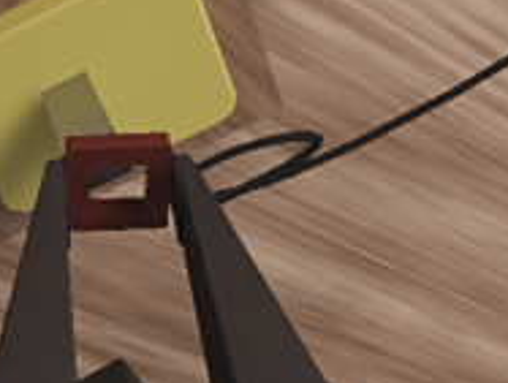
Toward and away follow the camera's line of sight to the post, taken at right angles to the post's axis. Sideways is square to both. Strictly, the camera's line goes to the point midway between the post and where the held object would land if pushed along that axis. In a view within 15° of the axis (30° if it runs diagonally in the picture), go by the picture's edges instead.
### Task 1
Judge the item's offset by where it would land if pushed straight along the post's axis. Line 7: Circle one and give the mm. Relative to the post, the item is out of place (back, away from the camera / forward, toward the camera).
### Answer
Back, away from the camera, 2 mm
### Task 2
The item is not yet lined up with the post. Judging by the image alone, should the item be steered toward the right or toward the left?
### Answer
Toward the left
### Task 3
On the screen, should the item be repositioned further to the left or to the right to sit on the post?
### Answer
It should be repositioned further to the left.
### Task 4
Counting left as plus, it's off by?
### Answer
-2 mm
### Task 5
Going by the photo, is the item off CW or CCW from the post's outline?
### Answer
It's off 21° CW.
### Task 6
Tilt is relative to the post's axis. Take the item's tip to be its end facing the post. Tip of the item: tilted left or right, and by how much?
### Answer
Right by 10°
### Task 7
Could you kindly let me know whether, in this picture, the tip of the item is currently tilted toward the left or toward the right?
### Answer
The tip is tilted toward the right.
